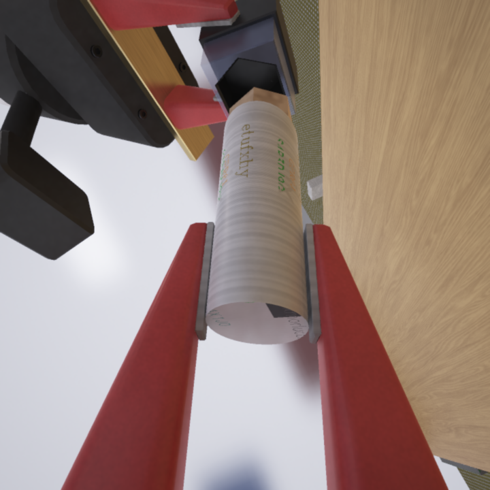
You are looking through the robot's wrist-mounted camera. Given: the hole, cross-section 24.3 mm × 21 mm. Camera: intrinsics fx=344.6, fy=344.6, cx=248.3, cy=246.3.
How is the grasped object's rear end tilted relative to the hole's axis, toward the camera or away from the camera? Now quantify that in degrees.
1° away
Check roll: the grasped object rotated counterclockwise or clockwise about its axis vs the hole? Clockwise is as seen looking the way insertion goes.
clockwise
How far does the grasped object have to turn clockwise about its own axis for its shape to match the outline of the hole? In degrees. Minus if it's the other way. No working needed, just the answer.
-5
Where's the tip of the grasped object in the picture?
(261, 114)
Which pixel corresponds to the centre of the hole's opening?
(251, 91)
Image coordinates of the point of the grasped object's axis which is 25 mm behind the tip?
(260, 169)
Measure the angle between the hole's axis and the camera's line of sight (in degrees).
34
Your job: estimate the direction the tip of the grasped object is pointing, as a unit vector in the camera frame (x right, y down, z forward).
[0.03, -0.86, 0.52]
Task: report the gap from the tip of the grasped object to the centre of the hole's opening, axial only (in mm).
13.8
